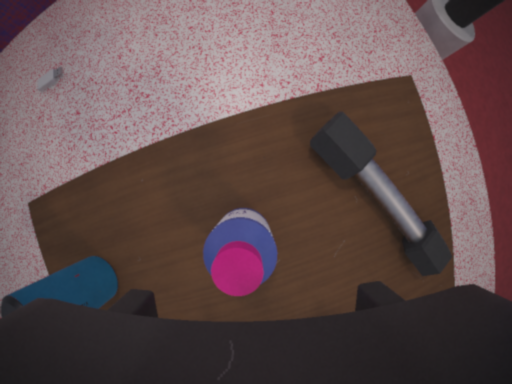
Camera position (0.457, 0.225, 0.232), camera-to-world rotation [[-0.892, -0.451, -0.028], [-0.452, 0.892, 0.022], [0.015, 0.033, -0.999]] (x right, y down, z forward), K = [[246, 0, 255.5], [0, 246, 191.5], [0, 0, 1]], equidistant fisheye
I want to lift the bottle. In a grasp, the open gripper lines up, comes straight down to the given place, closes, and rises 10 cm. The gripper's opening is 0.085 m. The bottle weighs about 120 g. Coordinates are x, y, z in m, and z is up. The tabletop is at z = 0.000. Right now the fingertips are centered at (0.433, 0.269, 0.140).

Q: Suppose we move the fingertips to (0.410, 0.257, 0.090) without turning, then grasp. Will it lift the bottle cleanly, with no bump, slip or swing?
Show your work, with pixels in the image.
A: Open fingertips: (226, 268) and (360, 260)
Their height above the table: 0.090 m
Way in: a finger hits the bottle at (221, 288).
Answer: No
